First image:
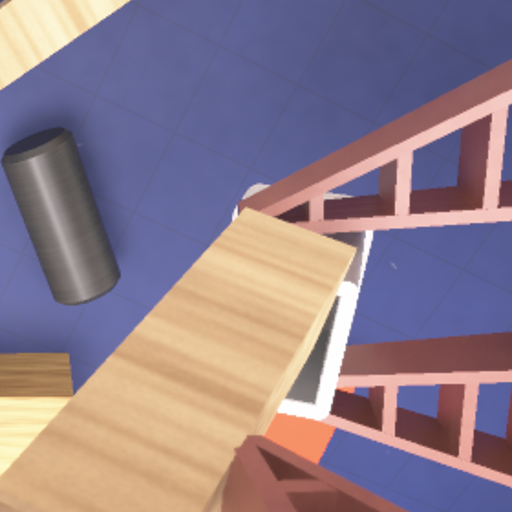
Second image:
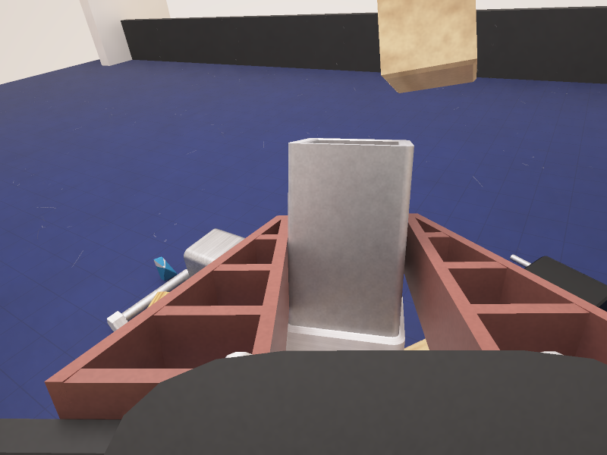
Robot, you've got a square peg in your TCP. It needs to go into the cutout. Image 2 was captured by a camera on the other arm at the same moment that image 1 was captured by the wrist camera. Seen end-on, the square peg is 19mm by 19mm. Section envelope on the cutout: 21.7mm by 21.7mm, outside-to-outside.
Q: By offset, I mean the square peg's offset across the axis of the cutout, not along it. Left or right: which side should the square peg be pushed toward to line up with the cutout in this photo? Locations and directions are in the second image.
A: left
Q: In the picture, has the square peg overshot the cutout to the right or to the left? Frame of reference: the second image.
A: It has overshot to the right.
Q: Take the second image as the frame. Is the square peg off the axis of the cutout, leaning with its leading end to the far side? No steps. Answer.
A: No
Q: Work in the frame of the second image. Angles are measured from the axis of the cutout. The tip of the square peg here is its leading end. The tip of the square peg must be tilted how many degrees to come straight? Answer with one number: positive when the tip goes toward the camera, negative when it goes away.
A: -8°
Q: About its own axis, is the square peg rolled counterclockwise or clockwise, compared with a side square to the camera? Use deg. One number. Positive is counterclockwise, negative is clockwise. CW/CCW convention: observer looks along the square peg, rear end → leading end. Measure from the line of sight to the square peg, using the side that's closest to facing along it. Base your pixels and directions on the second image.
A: -5
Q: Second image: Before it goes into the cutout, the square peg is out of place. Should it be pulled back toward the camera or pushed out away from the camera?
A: Pushed out
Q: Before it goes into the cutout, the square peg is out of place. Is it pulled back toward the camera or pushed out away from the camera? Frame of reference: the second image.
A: Pulled back
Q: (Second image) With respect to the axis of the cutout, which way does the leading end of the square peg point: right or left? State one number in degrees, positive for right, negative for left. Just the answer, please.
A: 7
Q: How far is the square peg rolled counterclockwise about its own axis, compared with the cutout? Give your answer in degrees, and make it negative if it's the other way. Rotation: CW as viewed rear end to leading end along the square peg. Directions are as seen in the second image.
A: -10
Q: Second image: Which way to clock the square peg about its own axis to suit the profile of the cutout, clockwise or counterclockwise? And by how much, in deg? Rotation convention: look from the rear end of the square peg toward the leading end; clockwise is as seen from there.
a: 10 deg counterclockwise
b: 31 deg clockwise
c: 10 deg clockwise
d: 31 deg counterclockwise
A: a
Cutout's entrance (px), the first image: (268, 342)
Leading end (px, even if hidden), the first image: (281, 277)
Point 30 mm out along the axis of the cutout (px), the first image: (246, 403)
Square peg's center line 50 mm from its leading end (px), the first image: (182, 416)
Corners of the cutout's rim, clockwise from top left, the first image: (220, 277), (339, 296), (314, 404), (202, 383)
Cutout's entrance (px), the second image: (354, 141)
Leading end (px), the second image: (431, 80)
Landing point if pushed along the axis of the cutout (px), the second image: (425, 143)
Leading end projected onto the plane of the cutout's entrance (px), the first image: (289, 255)
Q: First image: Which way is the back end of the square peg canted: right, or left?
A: It's canted left.
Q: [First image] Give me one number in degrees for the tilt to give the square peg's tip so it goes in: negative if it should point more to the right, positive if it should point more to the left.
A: +7°
